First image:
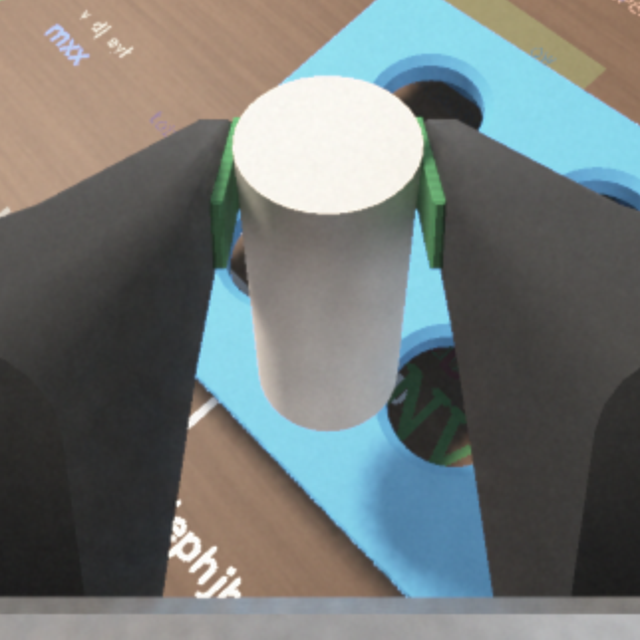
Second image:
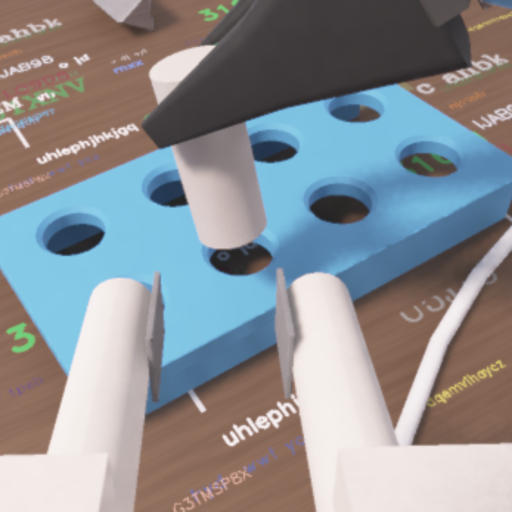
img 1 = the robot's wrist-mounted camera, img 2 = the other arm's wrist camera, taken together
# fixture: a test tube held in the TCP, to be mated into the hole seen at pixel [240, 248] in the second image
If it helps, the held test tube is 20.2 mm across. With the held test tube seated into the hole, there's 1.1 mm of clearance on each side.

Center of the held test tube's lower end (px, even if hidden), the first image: (327, 370)
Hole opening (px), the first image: (450, 396)
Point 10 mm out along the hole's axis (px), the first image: (450, 378)
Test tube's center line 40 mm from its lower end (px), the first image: (327, 192)
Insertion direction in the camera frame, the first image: [0.11, 0.51, 0.86]
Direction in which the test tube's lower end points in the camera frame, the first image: [0.00, 0.67, 0.74]
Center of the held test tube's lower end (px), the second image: (233, 230)
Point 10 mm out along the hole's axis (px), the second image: (239, 225)
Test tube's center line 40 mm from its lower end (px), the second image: (198, 97)
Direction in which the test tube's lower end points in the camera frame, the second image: [0.23, 0.71, 0.66]
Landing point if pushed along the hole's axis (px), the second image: (236, 288)
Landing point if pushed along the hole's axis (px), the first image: (344, 413)
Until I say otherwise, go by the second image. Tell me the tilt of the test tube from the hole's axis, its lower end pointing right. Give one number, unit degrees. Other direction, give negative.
10
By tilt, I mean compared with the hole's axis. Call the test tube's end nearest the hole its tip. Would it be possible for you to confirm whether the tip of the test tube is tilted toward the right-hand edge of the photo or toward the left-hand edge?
It is tilted toward the right-hand edge.
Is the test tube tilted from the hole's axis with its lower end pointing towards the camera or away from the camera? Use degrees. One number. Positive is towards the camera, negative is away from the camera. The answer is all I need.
9
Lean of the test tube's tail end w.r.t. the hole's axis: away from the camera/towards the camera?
Away
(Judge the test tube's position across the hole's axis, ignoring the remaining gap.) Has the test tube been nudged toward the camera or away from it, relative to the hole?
Toward it
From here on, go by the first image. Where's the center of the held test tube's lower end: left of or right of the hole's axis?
Left
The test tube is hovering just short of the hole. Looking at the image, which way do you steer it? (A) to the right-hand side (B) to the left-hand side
A
